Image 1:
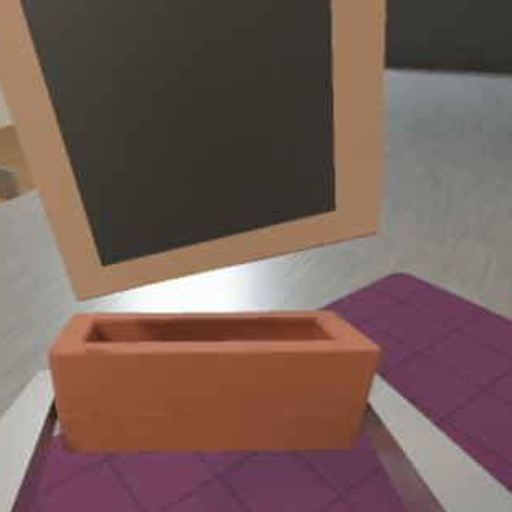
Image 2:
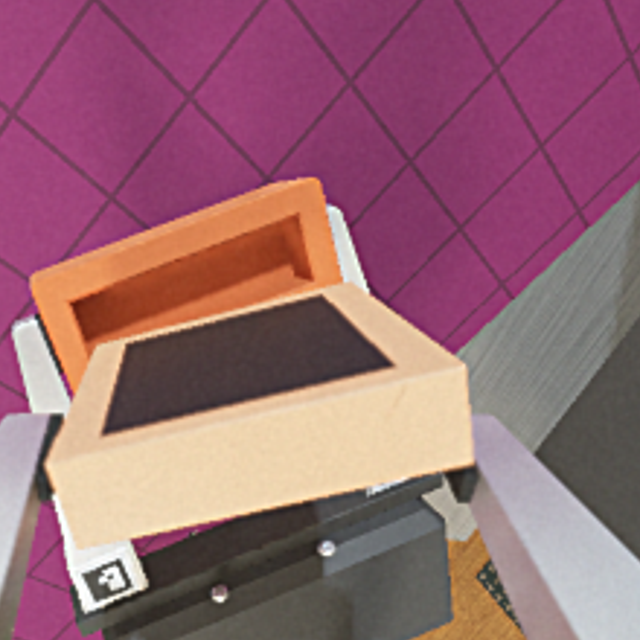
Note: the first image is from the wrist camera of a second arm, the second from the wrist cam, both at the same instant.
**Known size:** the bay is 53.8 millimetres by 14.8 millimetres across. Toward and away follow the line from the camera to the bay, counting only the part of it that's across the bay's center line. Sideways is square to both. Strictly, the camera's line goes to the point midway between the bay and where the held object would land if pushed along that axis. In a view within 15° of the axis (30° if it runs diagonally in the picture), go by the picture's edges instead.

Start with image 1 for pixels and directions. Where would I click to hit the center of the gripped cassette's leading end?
[215, 262]
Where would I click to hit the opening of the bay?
[208, 328]
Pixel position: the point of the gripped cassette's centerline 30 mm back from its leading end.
[181, 59]
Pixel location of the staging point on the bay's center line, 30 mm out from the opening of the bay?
[215, 177]
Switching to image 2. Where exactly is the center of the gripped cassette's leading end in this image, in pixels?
[228, 344]
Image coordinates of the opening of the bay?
[196, 291]
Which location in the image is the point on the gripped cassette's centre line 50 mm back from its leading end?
[251, 435]
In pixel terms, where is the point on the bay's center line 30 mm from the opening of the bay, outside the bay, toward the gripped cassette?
[235, 307]
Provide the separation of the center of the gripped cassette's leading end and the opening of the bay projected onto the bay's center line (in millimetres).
16.1 mm
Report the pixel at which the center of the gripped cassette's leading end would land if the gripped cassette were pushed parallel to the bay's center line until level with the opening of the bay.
[208, 332]
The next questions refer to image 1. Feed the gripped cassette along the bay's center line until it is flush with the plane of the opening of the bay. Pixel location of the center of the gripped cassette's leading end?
[211, 343]
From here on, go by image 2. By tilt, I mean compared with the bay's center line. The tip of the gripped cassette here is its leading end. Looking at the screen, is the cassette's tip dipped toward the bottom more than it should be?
No
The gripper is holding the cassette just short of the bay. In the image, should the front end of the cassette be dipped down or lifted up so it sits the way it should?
down
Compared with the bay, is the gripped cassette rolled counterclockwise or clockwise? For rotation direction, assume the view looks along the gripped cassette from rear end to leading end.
Clockwise
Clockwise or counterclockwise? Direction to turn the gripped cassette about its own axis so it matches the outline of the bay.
Counterclockwise
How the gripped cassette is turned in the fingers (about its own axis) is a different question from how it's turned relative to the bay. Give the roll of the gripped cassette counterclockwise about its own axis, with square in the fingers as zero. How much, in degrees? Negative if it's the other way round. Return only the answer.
14
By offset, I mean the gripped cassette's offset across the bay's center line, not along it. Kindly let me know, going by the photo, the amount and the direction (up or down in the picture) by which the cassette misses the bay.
Down, 6.7 mm
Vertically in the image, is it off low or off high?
Low
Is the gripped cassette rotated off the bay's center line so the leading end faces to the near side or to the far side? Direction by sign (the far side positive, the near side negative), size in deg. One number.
9
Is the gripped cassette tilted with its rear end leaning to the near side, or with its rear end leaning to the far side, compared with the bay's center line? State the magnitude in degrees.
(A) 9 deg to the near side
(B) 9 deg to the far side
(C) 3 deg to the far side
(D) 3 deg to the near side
A
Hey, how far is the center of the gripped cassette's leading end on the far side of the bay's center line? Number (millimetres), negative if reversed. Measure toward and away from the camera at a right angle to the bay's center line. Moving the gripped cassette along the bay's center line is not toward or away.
6.7
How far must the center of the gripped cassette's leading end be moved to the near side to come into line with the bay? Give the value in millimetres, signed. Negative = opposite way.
6.7
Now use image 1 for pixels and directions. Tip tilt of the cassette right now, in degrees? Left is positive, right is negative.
-13°
